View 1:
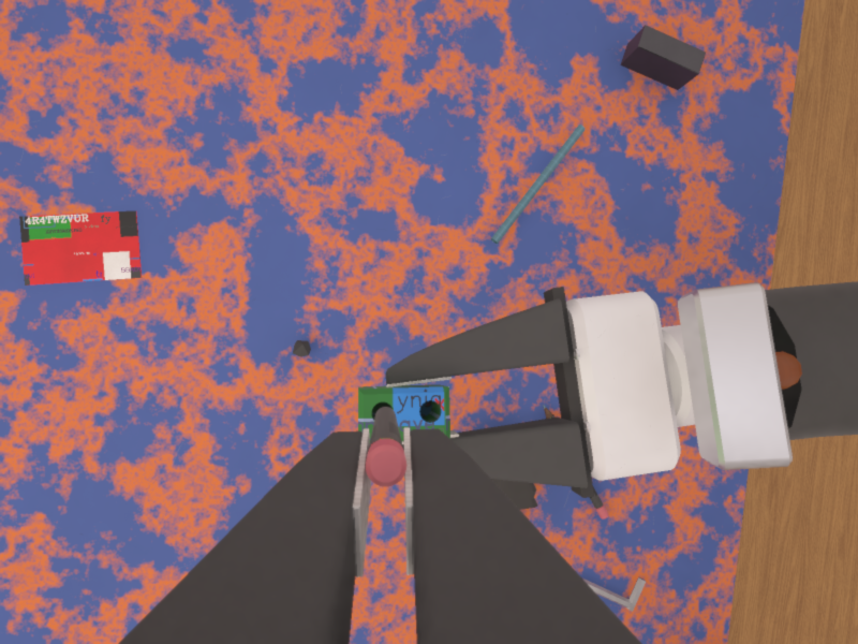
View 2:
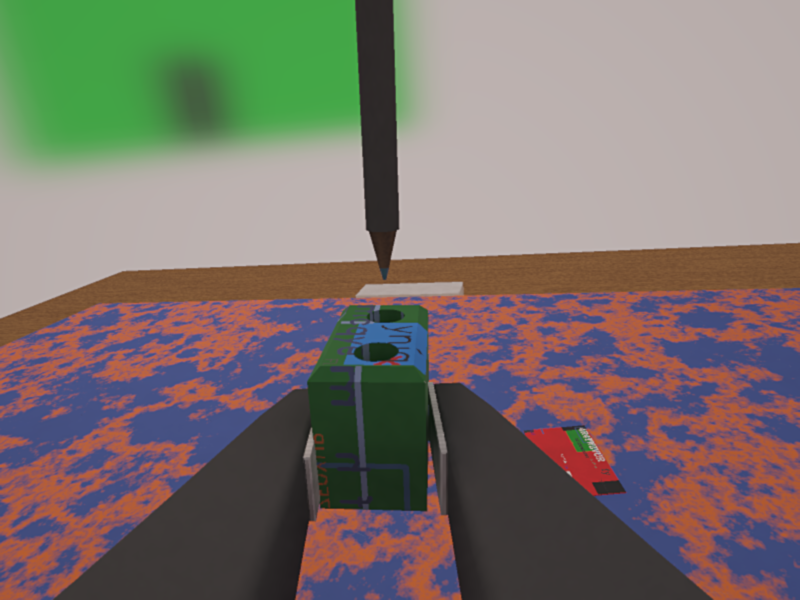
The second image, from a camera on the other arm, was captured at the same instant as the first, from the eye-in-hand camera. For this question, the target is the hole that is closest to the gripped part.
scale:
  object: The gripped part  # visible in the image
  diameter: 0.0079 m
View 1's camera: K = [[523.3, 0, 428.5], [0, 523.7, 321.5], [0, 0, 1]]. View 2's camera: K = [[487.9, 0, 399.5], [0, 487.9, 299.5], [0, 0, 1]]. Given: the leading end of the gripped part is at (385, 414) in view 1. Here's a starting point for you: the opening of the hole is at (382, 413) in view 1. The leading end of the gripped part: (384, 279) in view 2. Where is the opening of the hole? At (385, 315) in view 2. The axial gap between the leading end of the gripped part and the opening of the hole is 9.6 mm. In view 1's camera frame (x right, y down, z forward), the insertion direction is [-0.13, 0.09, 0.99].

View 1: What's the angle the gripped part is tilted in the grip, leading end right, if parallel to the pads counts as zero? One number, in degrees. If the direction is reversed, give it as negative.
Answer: -2
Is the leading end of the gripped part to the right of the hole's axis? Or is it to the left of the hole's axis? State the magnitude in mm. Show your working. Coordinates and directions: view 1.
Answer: Leading end at (385, 414), hole at (382, 413)
Gap along the axis ≈ 9.6 mm
Pushed straight in, it lands at (384, 412)
Its miss has a component of 1.8 px right
Scale that way ≈ 2.35 px/mm
Offset = 1.8 / 2.35 = 0.8 mm
So: 0.8 mm right
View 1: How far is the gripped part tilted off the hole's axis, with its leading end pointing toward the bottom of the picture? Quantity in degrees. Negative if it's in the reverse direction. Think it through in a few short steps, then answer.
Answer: Leading end at (385, 414)
50 mm back along its center line: (385, 428)
If it were straight, that would be at (392, 427)
The difference has a component of 0.2 px toward the bottom of the picture
At about 3.23 px/mm, that's 0.2 / 3.23 = 0.1 mm
Its tail end leans asin(0.1 / 50) = 0° that way
So: 0
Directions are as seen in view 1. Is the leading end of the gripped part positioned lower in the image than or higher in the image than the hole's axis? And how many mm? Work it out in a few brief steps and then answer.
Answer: Leading end at (385, 414), hole at (382, 413)
Gap along the axis ≈ 9.6 mm
Pushed straight in, it lands at (384, 412)
Its miss has a component of 0.6 px toward the top of the picture
Scale that way ≈ 2.37 px/mm
Offset = 0.6 / 2.37 = 0.3 mm
So: 0.3 mm higher
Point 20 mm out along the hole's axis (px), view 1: (384, 417)
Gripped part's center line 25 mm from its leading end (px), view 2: (380, 172)
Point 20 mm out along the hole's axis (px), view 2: (382, 236)
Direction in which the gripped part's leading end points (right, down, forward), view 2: [0.03, 0.96, 0.29]
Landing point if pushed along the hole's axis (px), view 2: (386, 317)
